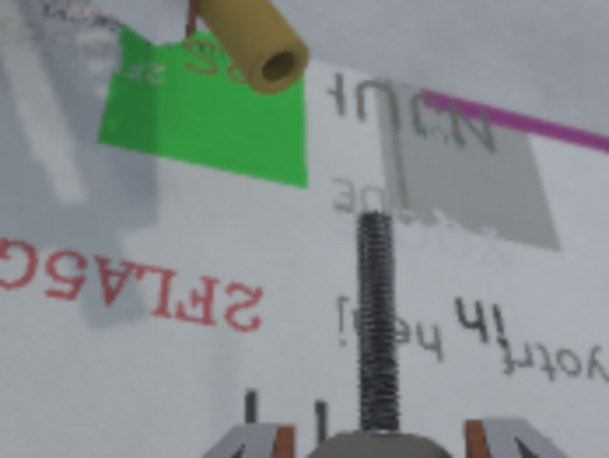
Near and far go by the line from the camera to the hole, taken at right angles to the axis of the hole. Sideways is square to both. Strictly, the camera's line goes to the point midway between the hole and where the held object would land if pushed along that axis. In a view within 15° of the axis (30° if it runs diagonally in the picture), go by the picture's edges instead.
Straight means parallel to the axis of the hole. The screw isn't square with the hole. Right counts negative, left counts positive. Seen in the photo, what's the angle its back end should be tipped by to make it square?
-32.5°
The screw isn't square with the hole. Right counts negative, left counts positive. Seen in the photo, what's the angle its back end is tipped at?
32.5°
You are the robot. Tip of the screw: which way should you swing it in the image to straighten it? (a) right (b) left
b
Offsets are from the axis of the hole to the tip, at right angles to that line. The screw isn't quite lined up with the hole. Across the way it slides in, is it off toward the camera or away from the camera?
away
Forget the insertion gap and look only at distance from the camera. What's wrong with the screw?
Too far from the camera.
